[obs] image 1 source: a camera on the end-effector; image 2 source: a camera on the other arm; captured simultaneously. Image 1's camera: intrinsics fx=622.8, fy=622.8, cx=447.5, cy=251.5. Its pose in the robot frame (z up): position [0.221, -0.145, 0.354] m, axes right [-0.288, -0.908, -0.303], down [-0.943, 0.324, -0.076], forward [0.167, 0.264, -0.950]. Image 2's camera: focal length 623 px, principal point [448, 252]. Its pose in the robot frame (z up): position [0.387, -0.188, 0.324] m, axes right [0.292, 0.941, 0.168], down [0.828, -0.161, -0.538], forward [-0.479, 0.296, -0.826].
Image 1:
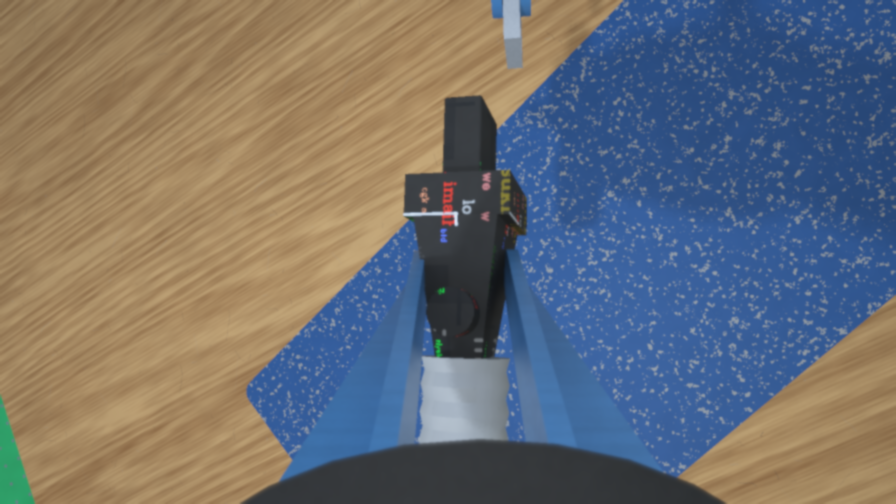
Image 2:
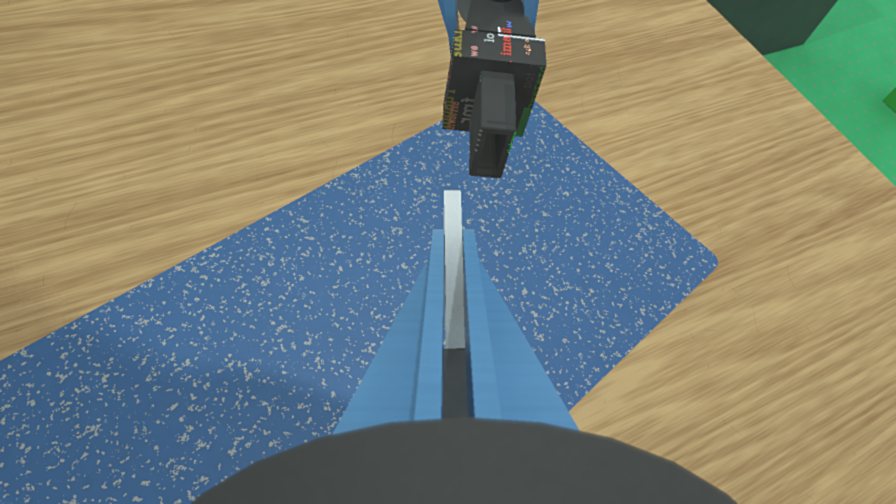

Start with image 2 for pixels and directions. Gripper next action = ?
Tilt the held piece's rear end 2 degrees left and 3 degrees towards the camera, pivoting on its leading end. Roll it 6 degrees clockwise, as seen from its rear end. Move the held piece 11.6 mm left. Then slide it straight on.
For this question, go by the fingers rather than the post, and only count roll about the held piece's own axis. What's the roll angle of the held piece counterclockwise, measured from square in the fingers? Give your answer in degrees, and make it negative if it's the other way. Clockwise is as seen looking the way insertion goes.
13
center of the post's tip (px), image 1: [513, 53]
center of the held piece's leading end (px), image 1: [472, 111]
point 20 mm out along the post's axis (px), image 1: [515, 122]
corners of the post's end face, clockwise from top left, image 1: [503, 38], [520, 37], [522, 67], [507, 68]
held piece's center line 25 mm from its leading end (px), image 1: [469, 202]
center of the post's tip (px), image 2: [451, 206]
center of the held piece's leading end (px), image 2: [491, 154]
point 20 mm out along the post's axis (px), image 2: [450, 146]
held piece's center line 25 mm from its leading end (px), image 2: [490, 89]
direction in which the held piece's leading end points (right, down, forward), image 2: [-0.03, 0.87, -0.49]
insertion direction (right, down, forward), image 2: [0.02, 0.89, -0.45]
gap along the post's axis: 16.4 mm
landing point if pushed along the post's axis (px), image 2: [494, 204]
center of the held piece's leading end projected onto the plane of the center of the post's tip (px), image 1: [471, 55]
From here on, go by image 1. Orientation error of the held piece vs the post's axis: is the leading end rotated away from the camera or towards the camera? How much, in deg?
3 degrees towards
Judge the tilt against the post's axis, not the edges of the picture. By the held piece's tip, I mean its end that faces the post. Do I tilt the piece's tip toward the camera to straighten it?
No.
